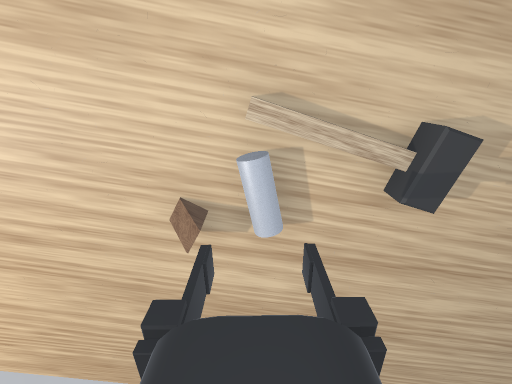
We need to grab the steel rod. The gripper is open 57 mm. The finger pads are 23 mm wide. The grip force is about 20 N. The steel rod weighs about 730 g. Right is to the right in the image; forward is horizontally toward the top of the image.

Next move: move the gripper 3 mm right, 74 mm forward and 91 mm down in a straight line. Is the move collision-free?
Yes.
